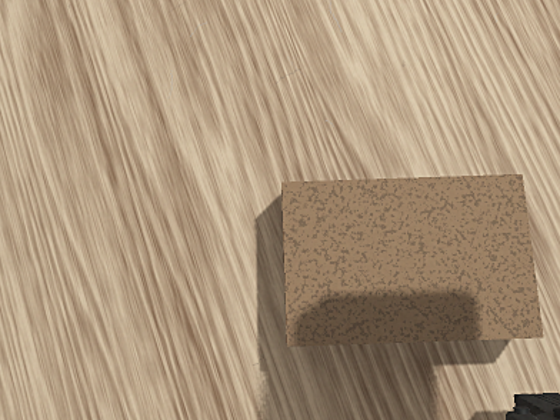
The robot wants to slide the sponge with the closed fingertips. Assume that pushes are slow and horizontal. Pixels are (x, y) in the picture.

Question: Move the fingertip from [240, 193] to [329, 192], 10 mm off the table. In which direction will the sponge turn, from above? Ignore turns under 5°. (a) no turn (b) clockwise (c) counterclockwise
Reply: b
